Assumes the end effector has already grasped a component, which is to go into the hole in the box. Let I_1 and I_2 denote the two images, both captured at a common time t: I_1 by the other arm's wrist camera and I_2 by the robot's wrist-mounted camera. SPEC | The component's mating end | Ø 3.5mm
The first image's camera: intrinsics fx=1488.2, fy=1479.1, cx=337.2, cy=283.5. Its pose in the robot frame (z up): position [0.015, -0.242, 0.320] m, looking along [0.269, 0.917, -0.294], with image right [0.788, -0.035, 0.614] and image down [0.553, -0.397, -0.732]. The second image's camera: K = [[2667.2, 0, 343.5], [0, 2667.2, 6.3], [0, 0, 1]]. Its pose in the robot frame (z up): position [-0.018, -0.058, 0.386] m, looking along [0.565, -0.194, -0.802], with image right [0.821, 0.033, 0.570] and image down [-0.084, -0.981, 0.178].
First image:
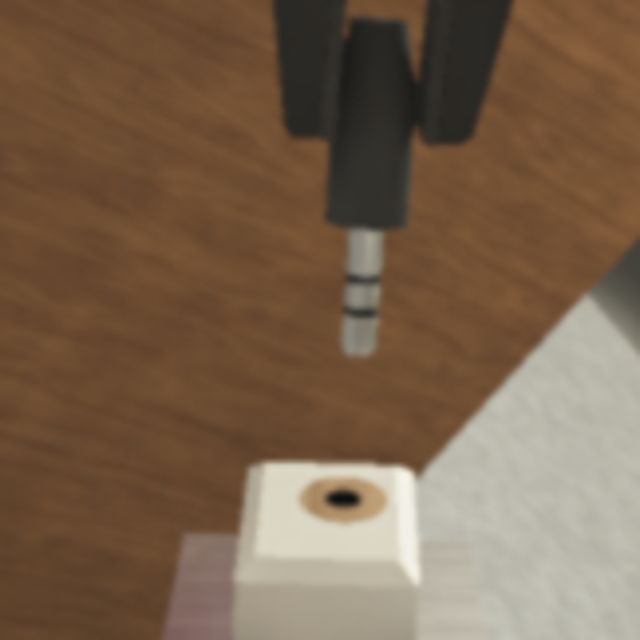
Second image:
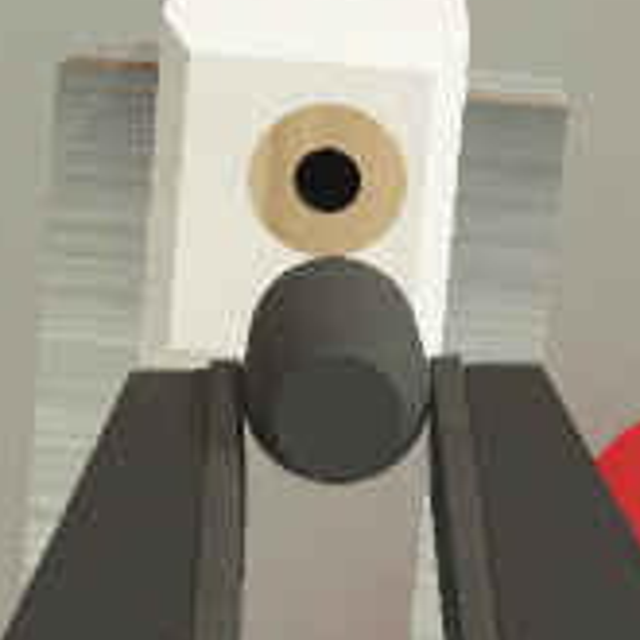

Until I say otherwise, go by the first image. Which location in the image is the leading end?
[357, 352]
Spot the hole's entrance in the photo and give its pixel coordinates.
[343, 499]
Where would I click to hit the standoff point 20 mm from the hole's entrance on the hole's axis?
[349, 337]
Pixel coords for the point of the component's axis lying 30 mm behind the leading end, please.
[375, 65]
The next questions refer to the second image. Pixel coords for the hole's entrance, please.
[327, 180]
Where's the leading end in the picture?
[331, 300]
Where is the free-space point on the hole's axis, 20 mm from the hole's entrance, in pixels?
[316, 274]
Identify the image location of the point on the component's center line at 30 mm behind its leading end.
[337, 399]
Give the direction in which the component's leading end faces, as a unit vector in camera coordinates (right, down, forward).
[-0.01, -0.03, 1.00]
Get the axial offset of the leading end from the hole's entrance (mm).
19 mm
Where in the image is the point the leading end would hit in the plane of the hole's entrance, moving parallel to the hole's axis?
[339, 208]
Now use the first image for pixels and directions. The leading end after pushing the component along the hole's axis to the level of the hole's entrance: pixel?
[351, 507]
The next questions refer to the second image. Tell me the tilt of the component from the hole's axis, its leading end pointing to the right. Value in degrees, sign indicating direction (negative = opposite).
-1
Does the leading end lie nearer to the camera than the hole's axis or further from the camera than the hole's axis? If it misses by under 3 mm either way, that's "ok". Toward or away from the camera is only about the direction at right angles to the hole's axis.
ok
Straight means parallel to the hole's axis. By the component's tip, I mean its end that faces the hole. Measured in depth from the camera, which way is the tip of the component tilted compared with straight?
Away from the camera
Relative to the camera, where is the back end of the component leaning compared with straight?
Toward the camera
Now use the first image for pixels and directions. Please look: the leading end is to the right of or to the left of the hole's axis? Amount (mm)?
Right, 1 mm
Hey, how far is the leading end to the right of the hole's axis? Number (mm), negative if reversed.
1
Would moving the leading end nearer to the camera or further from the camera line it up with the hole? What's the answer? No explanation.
Further
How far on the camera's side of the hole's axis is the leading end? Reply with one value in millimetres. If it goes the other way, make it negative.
2
